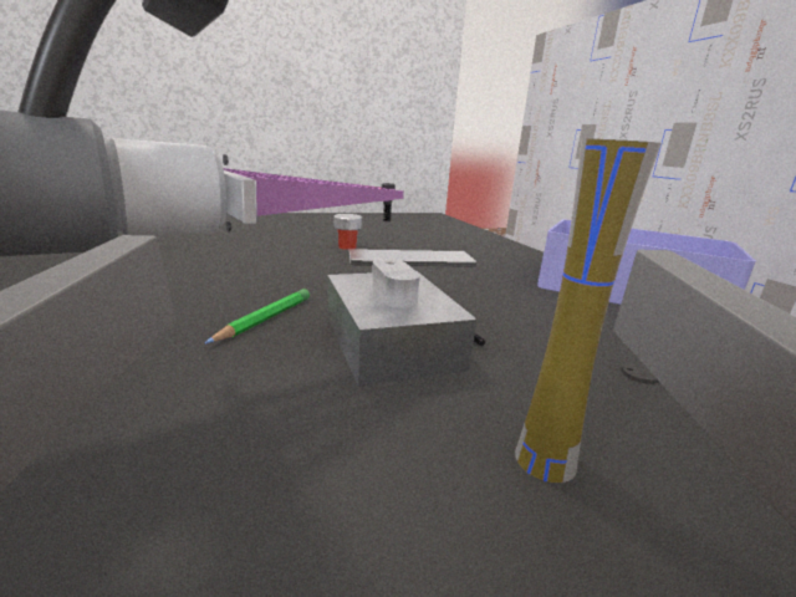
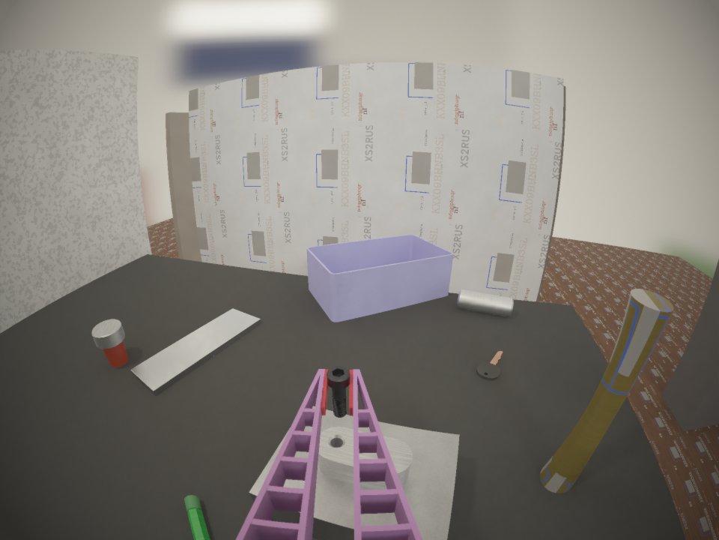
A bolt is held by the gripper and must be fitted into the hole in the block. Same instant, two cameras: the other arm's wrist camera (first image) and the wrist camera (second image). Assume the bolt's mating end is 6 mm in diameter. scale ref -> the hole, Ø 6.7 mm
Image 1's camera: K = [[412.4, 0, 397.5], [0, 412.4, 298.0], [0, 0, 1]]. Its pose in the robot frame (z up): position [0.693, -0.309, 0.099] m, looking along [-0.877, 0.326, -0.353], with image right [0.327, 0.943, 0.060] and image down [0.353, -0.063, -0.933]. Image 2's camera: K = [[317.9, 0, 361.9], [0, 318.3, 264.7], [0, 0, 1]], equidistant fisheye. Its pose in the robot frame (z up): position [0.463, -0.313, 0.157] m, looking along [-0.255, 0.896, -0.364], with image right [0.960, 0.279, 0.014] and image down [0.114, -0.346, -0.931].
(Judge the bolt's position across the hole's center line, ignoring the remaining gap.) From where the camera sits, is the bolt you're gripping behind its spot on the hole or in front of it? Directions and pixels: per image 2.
In front
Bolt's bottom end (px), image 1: x=387, y=221
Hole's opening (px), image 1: x=390, y=262
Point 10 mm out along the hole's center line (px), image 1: x=391, y=248
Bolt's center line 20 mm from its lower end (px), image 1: x=388, y=190
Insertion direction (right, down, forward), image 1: [-0.06, 0.93, 0.35]
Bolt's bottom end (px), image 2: x=340, y=413
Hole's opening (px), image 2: x=336, y=441
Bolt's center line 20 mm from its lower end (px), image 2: x=338, y=381
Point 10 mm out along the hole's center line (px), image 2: x=335, y=429
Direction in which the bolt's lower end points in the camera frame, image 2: [-0.01, 0.93, 0.38]
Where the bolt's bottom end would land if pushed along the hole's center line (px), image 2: x=341, y=451
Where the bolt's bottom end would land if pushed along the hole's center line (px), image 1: x=384, y=264
